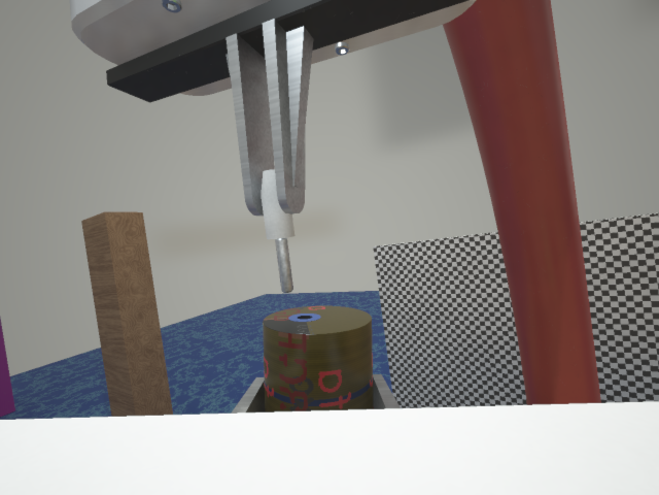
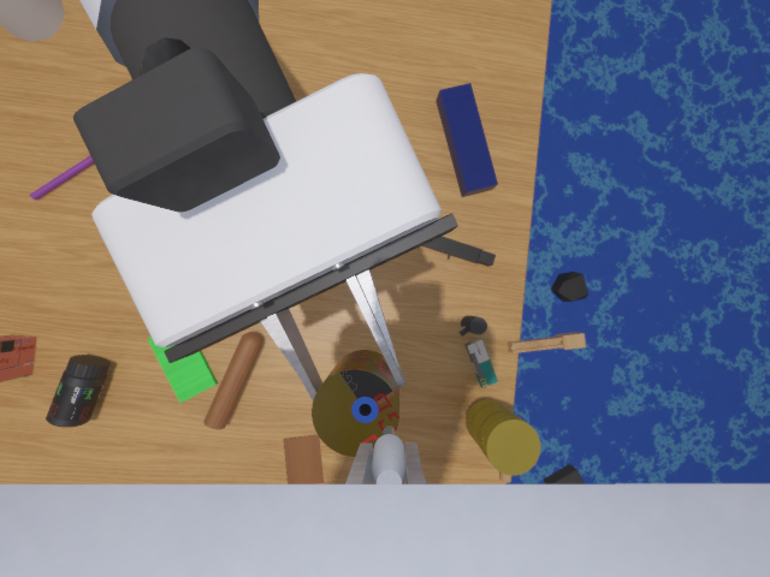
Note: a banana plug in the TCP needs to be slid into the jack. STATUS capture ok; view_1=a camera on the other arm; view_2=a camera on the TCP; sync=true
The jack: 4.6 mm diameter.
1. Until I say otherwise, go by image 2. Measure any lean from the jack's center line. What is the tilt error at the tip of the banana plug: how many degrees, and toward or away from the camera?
8° away from the camera

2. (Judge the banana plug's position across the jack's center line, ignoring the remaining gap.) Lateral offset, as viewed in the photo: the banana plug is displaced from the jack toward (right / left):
Right

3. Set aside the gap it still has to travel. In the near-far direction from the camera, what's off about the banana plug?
It's too far from the camera.

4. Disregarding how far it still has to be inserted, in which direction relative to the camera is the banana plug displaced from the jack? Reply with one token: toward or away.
away

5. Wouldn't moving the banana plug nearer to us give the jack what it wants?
Yes
